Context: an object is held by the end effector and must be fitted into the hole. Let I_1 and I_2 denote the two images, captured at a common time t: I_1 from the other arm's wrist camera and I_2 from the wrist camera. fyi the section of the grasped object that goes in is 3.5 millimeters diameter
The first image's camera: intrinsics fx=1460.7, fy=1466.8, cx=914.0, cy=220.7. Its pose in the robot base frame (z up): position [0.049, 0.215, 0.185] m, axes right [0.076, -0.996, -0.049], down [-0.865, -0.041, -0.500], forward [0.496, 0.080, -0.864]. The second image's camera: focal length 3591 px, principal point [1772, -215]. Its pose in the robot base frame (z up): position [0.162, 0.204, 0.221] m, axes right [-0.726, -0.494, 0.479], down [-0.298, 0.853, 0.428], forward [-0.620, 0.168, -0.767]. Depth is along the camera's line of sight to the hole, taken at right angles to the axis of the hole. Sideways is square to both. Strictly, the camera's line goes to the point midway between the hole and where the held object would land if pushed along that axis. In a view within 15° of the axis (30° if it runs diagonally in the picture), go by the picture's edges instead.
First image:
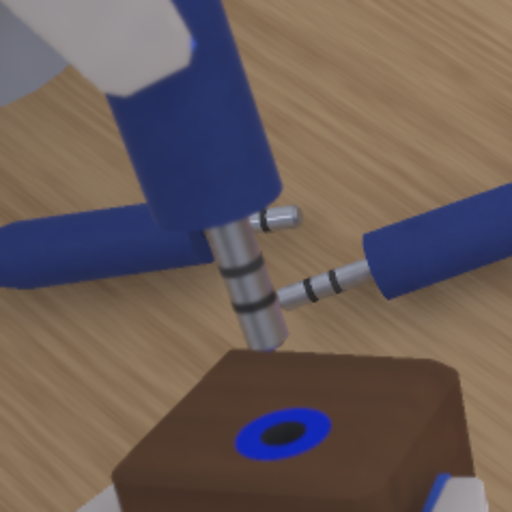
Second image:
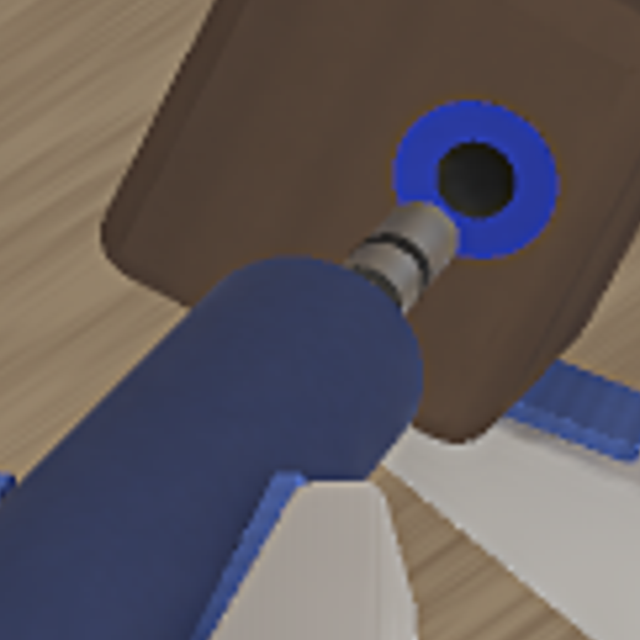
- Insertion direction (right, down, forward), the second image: [0.00, -0.19, 0.98]
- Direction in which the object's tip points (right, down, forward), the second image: [0.00, -0.29, 0.96]

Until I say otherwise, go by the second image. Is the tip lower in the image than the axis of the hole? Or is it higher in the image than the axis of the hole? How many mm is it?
Higher, 0.6 mm

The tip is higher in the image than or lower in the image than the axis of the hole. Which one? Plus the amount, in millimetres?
Higher, 0.6 mm
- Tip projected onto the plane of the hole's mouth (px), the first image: [291, 439]
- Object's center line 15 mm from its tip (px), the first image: [215, 190]
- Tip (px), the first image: [269, 344]
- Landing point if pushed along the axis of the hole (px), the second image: [499, 168]

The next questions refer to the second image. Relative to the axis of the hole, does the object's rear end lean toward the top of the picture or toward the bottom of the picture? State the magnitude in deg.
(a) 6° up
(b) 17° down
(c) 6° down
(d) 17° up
c

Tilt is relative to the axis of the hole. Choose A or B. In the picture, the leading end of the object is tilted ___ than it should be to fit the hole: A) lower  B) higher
B
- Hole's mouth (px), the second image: [476, 179]
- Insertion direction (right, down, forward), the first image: [0.00, 0.90, 0.45]
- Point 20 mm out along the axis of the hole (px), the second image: [312, 317]
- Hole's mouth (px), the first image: [283, 433]

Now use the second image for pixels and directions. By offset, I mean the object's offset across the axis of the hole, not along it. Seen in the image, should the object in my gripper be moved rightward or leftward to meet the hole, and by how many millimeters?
Leftward, 1.2 mm

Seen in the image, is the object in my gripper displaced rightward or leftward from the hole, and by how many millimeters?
Rightward, 1.2 mm
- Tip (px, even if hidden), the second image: [424, 231]
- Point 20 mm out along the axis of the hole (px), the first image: [238, 236]

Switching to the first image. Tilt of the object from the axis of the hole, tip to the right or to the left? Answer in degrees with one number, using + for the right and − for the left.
6

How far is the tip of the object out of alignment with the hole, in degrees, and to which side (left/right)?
6 degrees, right
